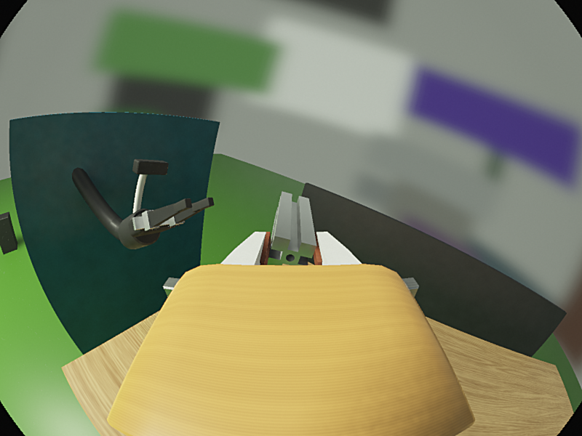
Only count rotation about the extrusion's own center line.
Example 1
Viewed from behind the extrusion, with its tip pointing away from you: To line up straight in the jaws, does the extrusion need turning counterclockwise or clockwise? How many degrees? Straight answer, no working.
15 deg counterclockwise

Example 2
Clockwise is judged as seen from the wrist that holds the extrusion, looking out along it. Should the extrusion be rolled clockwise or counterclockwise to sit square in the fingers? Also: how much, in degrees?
15 deg counterclockwise

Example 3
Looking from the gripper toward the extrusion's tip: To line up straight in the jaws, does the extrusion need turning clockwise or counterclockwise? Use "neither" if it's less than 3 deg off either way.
Counterclockwise
